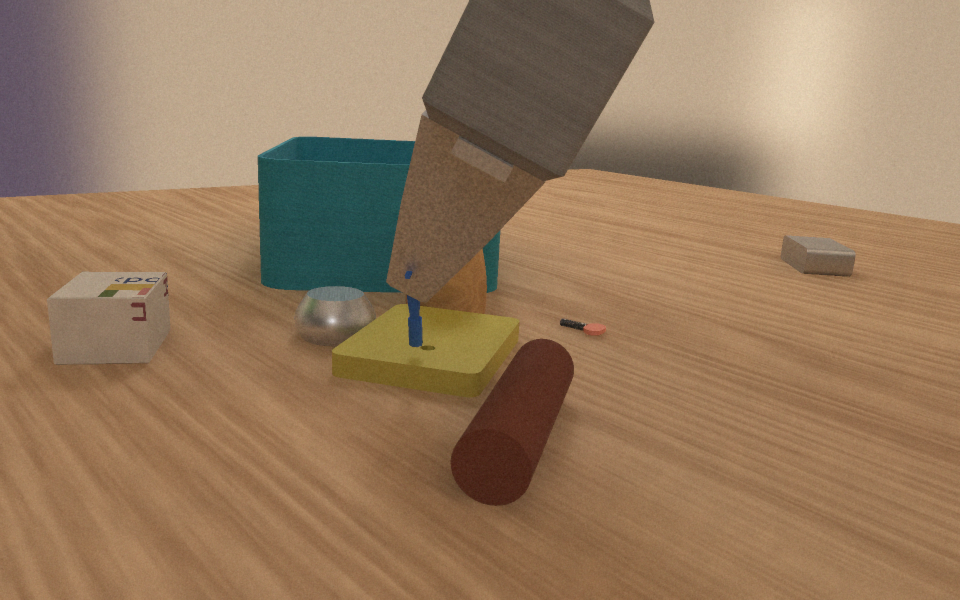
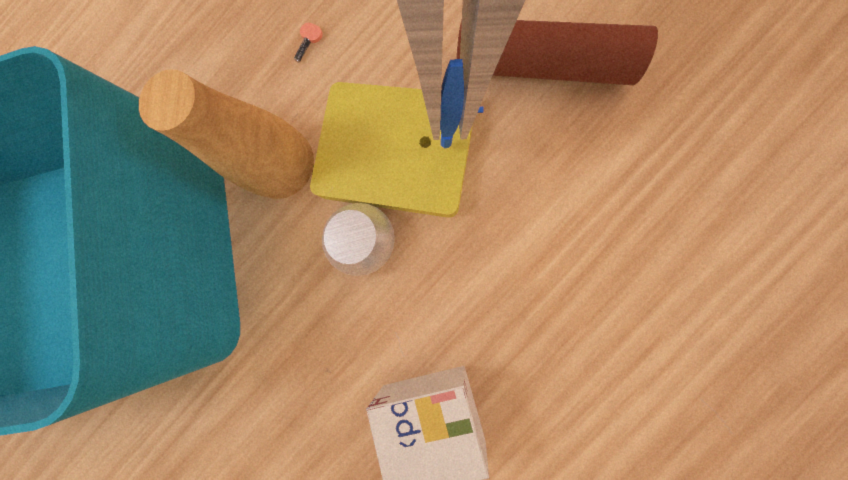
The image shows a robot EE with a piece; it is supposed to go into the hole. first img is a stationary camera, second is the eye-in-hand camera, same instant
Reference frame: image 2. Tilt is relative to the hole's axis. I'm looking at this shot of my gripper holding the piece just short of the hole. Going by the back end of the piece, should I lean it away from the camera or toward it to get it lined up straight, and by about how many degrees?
Away from the camera, 4°
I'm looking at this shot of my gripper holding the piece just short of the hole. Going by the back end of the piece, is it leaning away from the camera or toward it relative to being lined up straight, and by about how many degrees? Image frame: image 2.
Toward the camera, 4°
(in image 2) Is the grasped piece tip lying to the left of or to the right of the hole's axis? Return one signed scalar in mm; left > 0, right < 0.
-9.6
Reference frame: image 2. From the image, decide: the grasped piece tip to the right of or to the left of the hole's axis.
right
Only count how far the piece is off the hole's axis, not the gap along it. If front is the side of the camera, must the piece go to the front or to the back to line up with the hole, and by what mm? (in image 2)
To the back, 5.7 mm.
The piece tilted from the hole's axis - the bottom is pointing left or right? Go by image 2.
left
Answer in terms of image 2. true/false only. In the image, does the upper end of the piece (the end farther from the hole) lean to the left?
false
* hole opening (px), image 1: (427, 347)
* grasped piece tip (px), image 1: (416, 344)
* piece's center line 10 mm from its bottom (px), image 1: (415, 321)
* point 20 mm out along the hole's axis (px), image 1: (429, 300)
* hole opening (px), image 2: (425, 142)
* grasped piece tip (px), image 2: (446, 143)
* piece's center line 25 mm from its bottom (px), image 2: (448, 120)
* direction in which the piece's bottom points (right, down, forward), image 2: [0.02, 0.05, 1.00]
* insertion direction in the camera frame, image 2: [0.14, 0.09, 0.99]
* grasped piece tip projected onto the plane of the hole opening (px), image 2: (446, 147)
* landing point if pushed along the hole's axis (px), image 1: (415, 356)
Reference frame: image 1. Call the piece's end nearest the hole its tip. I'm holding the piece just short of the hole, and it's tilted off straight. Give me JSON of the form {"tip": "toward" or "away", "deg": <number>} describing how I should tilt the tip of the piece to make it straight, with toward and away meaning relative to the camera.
{"tip": "toward", "deg": 6}
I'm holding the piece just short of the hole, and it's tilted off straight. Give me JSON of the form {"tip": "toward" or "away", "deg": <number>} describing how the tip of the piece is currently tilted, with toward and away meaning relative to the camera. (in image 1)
{"tip": "away", "deg": 6}
